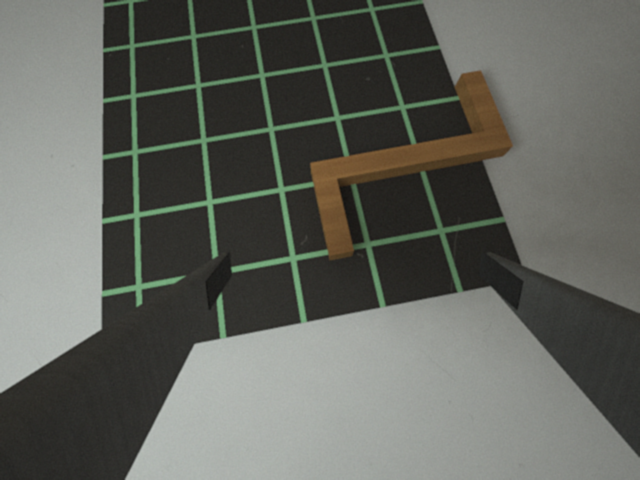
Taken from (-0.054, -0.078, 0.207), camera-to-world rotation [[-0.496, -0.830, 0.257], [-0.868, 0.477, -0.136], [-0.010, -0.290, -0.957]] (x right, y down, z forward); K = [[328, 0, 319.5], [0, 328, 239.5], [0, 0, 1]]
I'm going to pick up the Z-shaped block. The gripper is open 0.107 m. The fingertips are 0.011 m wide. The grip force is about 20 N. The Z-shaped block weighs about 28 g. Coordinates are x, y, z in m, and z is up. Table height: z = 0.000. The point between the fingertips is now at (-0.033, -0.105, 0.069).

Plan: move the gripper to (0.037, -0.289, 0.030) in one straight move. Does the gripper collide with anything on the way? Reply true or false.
false
